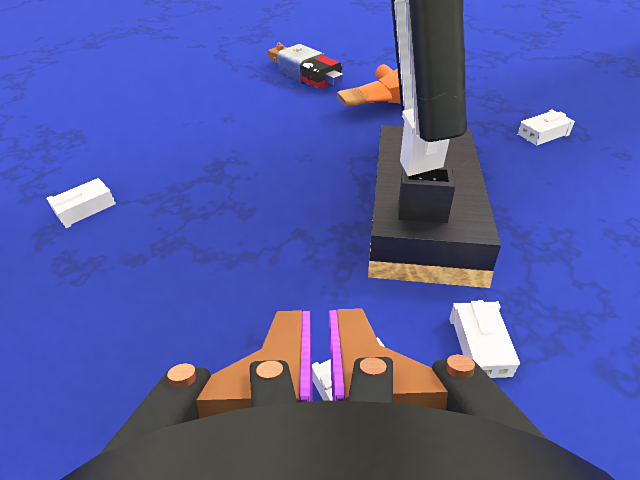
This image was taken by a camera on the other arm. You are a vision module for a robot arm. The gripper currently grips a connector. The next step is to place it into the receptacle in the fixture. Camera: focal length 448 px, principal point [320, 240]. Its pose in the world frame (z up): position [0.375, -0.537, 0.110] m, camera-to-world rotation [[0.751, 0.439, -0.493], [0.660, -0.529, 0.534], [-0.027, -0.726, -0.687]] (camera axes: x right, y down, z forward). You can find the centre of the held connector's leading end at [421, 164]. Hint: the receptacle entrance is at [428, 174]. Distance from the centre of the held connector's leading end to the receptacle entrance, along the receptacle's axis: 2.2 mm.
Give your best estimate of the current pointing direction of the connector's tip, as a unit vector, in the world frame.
[-0.12, 0.21, -0.97]
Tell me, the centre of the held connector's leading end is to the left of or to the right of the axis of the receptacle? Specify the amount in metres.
Left, 0.003 m
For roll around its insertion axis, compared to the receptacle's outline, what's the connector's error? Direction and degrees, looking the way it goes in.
Counterclockwise 23°
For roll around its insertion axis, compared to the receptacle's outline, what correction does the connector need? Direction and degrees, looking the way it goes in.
Clockwise 23°
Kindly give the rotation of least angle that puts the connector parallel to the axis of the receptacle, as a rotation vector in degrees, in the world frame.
[-15, -9, 0]
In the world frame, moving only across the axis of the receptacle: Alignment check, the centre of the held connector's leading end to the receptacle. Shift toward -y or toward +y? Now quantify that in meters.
0.000 m
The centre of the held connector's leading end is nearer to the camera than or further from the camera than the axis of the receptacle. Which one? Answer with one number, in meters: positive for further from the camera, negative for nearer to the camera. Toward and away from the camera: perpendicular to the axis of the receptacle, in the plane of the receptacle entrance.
0.002
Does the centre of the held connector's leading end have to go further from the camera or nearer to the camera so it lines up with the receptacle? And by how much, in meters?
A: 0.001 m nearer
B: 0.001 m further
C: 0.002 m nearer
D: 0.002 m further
C
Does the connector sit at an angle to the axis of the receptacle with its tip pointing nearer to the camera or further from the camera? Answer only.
Further
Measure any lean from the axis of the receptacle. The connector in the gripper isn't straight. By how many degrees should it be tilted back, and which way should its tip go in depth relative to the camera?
18°, tip toward the camera
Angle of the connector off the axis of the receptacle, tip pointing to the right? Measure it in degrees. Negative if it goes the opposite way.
-1
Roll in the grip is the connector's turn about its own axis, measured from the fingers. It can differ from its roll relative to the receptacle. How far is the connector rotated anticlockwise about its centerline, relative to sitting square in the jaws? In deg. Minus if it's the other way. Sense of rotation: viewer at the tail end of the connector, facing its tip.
10
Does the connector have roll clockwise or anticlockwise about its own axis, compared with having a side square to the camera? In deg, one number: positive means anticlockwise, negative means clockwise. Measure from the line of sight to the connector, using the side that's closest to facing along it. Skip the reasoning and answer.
30
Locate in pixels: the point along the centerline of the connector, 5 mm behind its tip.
[423, 153]
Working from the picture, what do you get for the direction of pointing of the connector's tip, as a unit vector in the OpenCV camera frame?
[0.07, 0.54, 0.84]
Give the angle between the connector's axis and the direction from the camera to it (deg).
43 degrees
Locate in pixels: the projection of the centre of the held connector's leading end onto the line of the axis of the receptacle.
[429, 168]
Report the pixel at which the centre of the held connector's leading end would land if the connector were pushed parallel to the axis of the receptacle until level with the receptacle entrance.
[420, 170]
